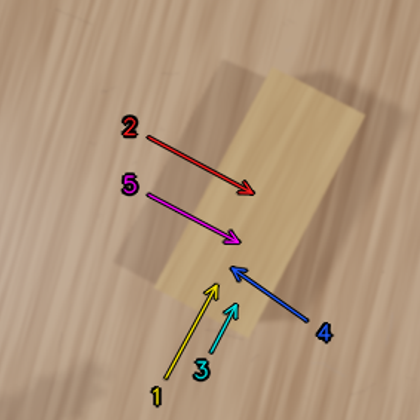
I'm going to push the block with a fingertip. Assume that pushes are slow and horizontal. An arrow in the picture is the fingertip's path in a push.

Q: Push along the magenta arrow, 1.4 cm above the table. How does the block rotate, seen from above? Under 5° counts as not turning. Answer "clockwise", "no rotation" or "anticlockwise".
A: anticlockwise
